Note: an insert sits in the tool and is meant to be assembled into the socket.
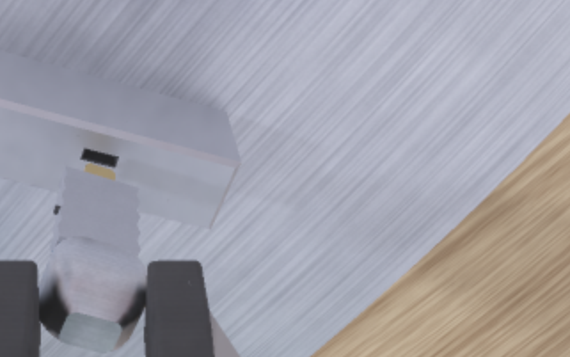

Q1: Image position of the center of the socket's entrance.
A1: x=99, y=158

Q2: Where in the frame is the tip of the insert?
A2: x=99, y=168

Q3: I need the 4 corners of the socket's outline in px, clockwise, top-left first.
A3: x=85, y=149, x=117, y=157, x=114, y=166, x=82, y=158

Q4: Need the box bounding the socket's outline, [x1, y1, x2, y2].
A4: [82, 149, 117, 166]

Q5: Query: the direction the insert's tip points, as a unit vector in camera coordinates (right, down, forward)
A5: [0.02, -0.45, 0.89]

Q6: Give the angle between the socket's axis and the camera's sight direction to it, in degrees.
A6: 31°

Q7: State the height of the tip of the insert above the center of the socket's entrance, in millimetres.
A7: 4.8 mm

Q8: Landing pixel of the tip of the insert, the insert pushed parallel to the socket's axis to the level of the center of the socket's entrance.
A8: x=99, y=158

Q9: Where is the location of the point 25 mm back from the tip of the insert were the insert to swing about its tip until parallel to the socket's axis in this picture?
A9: x=100, y=230

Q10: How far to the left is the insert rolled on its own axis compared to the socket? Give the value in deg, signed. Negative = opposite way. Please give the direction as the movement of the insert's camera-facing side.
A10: -2

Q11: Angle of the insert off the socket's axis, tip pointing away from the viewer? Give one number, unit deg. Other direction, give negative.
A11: +1

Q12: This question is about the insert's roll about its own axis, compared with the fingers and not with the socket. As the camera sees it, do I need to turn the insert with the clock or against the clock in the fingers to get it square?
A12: against

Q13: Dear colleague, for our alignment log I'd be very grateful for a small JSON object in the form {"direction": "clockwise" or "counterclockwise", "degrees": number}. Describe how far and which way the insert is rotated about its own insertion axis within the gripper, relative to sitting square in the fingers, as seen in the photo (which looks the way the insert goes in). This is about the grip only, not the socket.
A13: {"direction": "clockwise", "degrees": 18}
